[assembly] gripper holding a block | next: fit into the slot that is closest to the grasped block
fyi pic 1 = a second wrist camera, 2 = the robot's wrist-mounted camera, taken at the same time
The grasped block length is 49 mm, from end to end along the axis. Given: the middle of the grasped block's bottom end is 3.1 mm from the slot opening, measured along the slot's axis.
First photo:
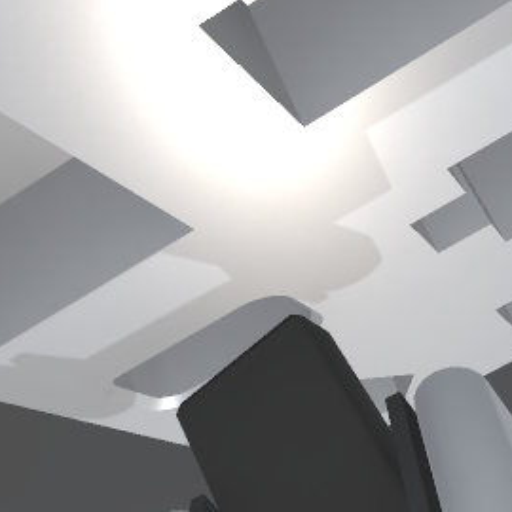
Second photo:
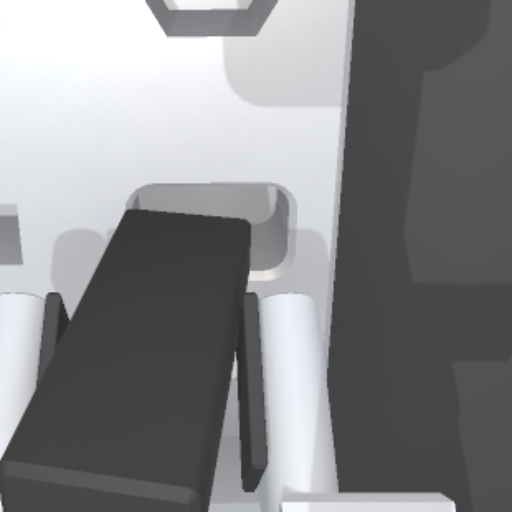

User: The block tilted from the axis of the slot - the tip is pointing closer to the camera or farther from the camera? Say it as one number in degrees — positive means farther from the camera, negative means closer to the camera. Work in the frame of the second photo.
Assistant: -1

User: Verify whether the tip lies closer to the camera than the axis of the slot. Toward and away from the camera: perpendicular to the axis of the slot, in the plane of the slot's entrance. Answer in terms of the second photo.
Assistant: yes

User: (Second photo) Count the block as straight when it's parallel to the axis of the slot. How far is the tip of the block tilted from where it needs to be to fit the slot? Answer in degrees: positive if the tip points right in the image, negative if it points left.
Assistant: +10°
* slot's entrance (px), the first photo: (216, 356)
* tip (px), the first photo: (251, 367)
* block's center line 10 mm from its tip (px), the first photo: (290, 440)
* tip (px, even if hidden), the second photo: (187, 240)
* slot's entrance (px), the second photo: (211, 233)
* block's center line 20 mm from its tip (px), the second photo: (160, 322)
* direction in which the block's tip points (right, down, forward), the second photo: [0.18, -0.38, 0.91]
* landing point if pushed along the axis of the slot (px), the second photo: (187, 229)
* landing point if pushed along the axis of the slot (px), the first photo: (243, 344)

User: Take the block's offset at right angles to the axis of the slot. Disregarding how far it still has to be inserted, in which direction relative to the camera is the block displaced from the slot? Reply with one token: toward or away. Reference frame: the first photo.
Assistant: toward

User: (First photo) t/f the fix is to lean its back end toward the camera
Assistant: false

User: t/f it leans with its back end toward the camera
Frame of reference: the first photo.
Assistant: true
